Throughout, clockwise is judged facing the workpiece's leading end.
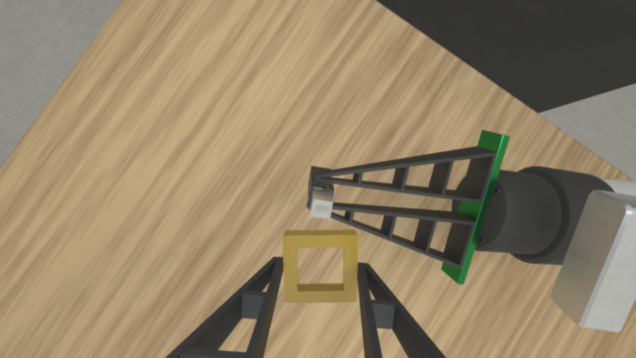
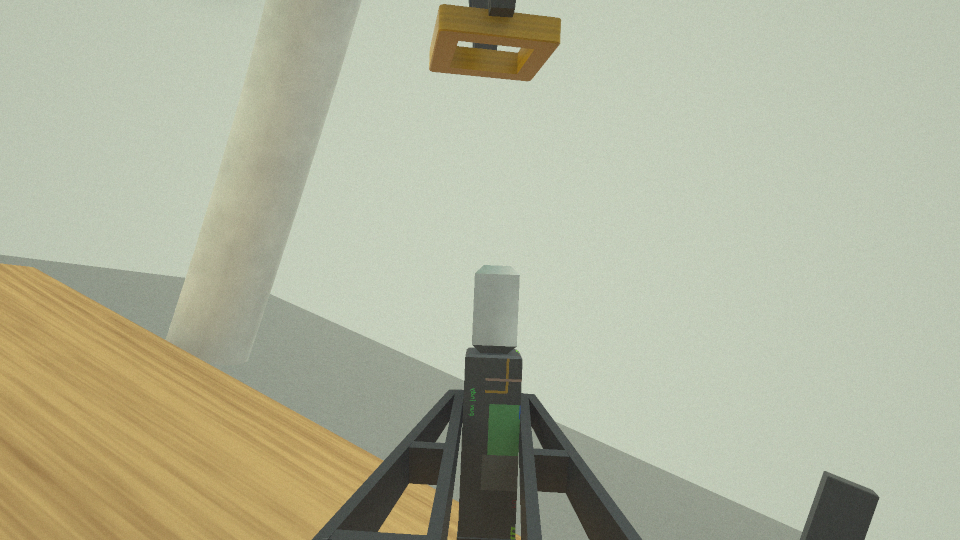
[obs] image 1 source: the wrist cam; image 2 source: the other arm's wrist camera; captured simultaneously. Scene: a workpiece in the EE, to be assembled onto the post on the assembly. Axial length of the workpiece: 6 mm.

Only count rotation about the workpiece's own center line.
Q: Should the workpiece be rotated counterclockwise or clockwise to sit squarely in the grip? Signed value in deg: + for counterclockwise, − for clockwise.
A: 4
